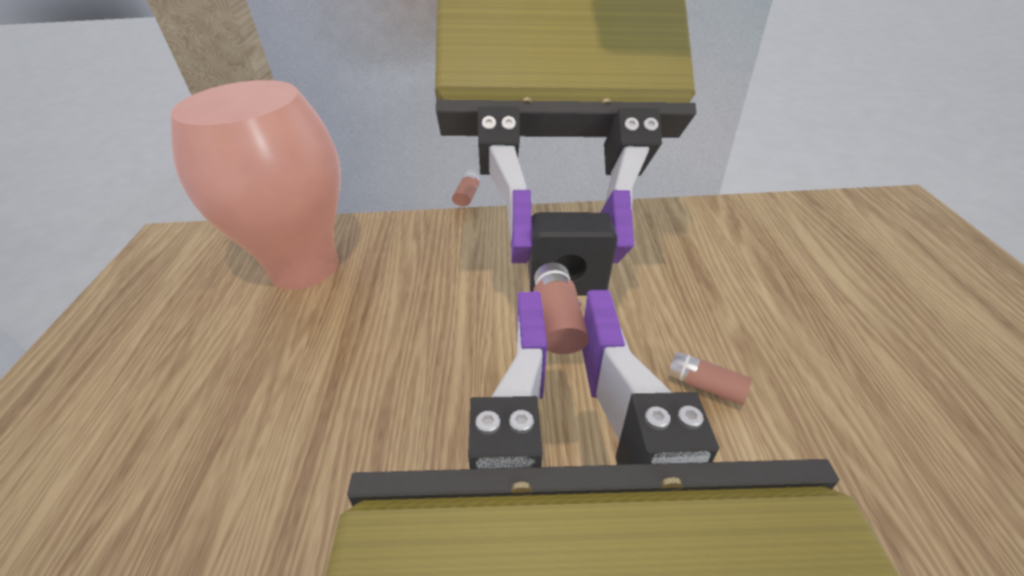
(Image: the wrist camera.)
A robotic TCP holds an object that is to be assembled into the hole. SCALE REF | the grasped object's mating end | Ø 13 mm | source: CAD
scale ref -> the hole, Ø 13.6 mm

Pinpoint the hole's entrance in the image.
[569, 268]
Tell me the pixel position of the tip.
[551, 276]
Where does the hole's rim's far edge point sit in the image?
[571, 281]
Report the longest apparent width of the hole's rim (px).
34 px
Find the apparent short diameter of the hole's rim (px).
26 px
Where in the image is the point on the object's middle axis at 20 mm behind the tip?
[558, 310]
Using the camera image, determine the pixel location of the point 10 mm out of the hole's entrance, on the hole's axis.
[573, 284]
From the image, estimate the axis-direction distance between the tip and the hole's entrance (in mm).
10.1 mm
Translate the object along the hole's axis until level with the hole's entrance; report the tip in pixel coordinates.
[548, 260]
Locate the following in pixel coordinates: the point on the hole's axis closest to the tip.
[573, 284]
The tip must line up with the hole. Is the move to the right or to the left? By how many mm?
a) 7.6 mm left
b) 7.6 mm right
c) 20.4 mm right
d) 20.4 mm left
b
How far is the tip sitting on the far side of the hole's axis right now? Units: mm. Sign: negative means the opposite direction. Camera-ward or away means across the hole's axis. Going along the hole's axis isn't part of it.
-6.2
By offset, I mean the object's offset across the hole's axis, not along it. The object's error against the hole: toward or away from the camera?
Toward
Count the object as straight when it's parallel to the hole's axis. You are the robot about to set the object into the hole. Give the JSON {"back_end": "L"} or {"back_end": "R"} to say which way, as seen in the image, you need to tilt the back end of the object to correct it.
{"back_end": "L"}
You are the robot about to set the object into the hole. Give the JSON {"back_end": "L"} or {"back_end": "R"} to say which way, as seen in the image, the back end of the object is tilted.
{"back_end": "R"}
